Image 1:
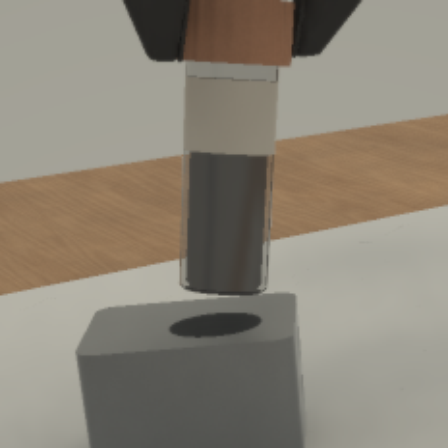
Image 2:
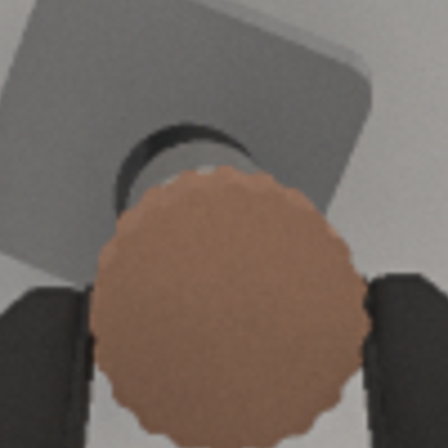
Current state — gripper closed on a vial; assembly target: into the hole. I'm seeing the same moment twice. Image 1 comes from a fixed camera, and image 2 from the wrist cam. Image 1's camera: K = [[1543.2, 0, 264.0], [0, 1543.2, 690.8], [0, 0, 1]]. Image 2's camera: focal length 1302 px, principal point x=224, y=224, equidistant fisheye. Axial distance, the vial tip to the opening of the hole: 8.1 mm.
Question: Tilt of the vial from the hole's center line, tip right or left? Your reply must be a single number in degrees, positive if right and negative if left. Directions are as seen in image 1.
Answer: -8
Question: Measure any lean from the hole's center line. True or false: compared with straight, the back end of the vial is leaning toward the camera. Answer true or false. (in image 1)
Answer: false
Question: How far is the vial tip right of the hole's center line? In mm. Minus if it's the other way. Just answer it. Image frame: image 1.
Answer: +3
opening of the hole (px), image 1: x=215, y=324
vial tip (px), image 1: x=223, y=289
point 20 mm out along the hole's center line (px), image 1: x=206, y=240
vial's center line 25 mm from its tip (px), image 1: x=227, y=179
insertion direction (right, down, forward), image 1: [0.09, 0.88, 0.46]
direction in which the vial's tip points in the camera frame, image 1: [-0.05, 0.92, 0.38]
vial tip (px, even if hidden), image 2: x=200, y=215
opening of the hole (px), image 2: x=189, y=200
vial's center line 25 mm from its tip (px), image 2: x=209, y=247
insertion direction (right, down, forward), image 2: [0.11, -0.20, 0.97]
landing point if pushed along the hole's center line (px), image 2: x=207, y=204
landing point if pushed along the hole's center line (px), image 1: x=226, y=323
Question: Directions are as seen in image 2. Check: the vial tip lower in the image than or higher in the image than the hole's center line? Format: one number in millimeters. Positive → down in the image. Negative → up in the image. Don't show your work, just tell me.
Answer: +1
